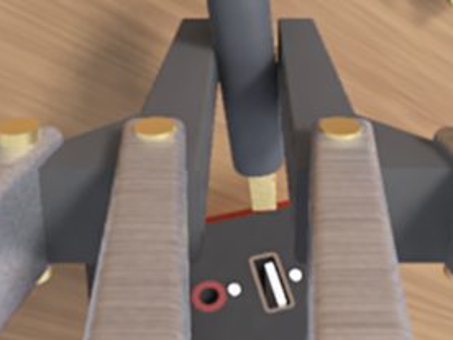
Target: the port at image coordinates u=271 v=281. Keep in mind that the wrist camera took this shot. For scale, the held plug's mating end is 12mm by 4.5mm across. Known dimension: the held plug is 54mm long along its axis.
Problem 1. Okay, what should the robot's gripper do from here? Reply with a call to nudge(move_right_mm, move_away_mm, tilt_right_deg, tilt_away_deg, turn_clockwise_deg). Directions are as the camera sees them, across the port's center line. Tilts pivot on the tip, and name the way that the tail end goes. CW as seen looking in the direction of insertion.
nudge(1.7, -5.2, 5, 3, -15)
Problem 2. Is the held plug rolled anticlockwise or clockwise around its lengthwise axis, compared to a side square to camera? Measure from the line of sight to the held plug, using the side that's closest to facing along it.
Clockwise
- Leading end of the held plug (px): (263, 185)
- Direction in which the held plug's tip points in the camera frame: [0.10, 0.81, 0.58]
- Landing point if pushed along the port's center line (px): (263, 260)
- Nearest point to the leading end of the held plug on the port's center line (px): (272, 206)
